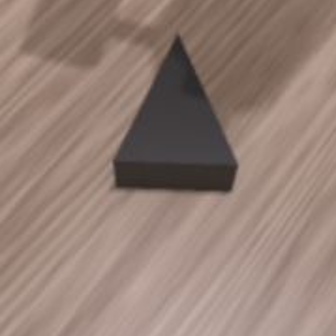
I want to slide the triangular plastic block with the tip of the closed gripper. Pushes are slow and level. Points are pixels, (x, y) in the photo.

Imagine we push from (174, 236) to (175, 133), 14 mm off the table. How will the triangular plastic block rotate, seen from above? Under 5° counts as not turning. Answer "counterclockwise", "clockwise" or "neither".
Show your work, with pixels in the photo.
In the photo, it goes mostly up.
The center of mass is at (175, 131).
The push's line passes through the center of mass.
Pushing up, through the center of mass, slides it with almost no turn.
Answer: neither
